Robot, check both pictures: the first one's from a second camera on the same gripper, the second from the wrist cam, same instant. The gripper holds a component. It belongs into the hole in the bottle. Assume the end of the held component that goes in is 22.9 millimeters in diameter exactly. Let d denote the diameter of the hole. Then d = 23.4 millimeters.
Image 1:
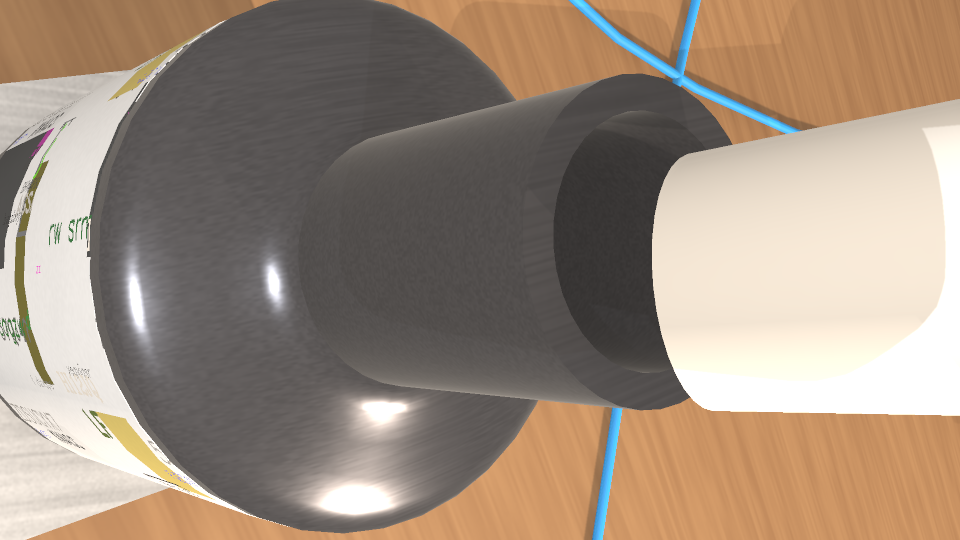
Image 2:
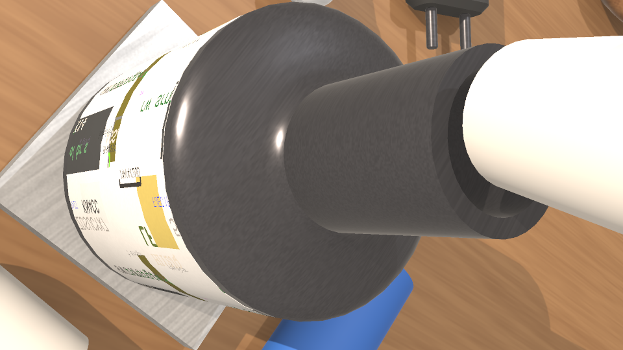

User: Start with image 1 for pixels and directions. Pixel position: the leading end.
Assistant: x=708, y=281
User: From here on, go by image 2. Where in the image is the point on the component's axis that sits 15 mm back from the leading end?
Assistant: x=607, y=129
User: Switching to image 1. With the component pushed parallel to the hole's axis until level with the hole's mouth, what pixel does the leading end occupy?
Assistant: x=652, y=282
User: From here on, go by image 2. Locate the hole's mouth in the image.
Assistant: x=501, y=141
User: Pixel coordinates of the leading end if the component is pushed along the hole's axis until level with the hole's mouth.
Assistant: x=491, y=121
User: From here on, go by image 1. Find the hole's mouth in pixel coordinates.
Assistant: x=651, y=241
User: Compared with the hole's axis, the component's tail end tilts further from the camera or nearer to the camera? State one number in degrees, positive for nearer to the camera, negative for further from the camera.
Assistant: -18
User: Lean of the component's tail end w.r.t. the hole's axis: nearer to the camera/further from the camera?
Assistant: further
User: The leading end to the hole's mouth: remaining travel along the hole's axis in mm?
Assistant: 6.4 mm
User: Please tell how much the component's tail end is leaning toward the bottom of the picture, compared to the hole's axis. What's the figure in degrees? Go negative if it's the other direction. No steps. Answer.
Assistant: -3
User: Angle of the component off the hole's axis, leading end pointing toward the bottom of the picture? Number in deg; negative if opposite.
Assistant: +3
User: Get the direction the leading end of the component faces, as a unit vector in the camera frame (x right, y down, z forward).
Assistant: [-0.82, 0.09, 0.57]
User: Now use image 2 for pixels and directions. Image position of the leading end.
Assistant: x=526, y=116
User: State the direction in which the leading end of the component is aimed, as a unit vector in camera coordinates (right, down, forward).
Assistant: [-0.38, -0.19, 0.90]
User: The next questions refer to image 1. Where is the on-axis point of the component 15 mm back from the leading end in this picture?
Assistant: x=894, y=264
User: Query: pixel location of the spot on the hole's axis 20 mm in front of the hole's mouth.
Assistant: x=851, y=226
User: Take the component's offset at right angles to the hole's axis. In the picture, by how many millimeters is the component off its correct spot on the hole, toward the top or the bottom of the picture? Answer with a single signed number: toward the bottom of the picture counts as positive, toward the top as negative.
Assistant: +3.7 mm
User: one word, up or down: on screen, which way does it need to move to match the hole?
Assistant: up
